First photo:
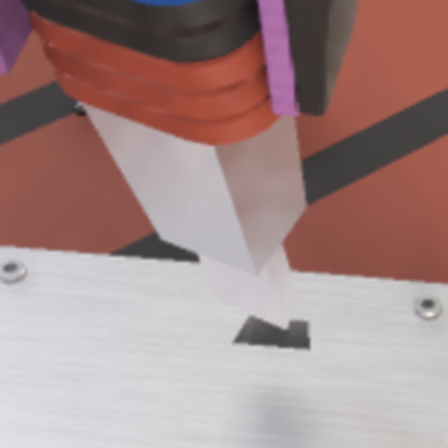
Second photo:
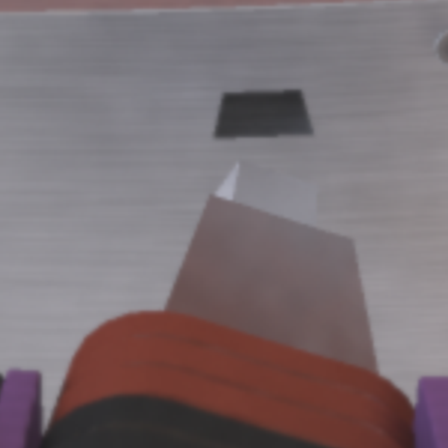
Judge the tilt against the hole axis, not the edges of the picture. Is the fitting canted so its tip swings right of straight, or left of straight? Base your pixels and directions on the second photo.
Right
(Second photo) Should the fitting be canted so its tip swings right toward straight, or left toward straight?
Left
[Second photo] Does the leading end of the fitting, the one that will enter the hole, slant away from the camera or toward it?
toward
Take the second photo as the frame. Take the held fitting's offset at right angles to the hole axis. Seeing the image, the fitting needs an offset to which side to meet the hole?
The left
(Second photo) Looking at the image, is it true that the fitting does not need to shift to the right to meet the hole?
Yes
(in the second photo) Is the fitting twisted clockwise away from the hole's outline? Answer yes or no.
Yes
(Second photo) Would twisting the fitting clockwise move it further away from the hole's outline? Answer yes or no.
Yes
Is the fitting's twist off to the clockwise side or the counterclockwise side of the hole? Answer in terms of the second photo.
clockwise
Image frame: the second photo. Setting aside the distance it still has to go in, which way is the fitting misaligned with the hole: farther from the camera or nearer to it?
Farther
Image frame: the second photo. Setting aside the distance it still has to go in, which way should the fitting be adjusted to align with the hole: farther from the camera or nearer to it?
Nearer
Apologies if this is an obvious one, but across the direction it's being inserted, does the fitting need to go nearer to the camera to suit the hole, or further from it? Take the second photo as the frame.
nearer
